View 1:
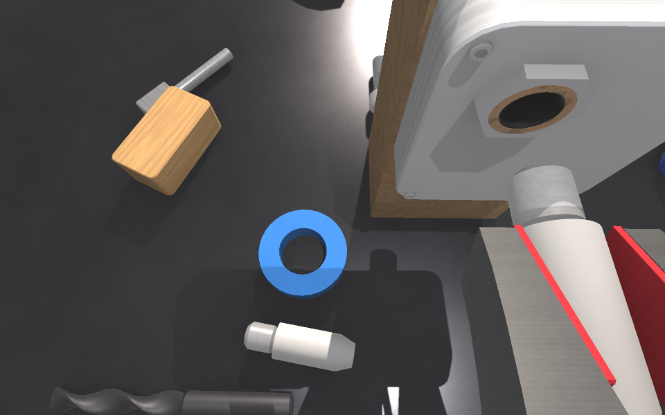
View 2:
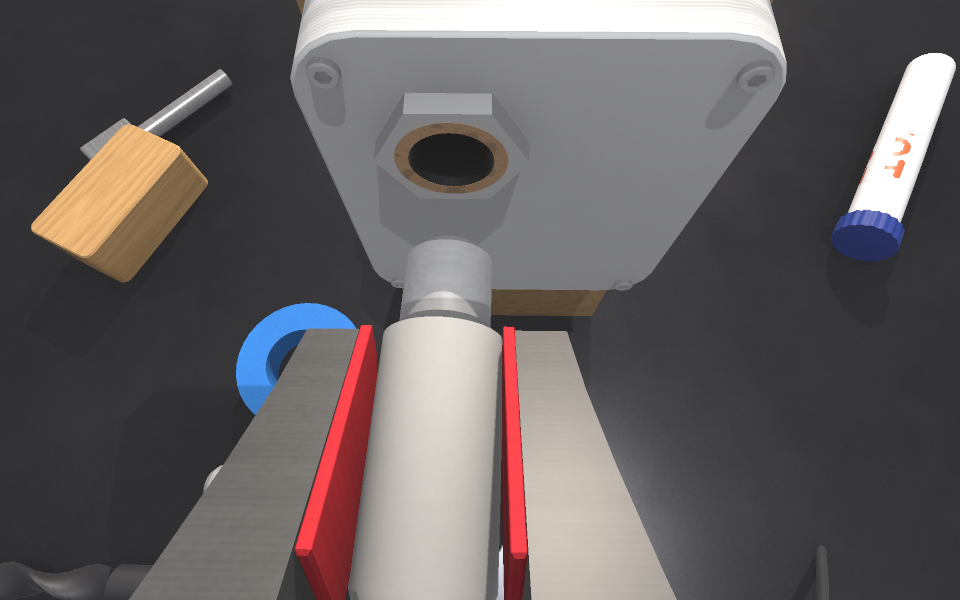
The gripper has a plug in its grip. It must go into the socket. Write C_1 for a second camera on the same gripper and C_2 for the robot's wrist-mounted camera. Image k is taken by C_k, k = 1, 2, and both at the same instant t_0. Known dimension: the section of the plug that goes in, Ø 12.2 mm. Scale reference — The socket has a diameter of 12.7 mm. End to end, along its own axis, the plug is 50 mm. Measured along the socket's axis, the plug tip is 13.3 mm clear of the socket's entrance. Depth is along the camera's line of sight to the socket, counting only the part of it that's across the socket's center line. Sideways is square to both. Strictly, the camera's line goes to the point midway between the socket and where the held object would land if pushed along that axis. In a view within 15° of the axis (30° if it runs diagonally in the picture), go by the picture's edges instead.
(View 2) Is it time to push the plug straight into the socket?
No. Tilt the plug's rear end 2° to the right and 5° away from the viewer, pivoting on its tip. Shift the plug 3 mm toward the viewer. Then guide it straight in.
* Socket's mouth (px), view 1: (530, 111)
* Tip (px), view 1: (535, 174)
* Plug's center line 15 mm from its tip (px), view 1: (552, 241)
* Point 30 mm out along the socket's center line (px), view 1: (561, 248)
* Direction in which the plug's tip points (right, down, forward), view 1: [0.04, -0.89, 0.46]
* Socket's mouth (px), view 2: (451, 161)
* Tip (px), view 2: (450, 252)
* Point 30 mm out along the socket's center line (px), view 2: (443, 358)
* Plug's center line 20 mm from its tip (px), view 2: (440, 386)
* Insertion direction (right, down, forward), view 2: [0.01, -0.93, 0.37]
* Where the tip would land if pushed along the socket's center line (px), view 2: (453, 174)
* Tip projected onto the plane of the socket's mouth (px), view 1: (524, 120)
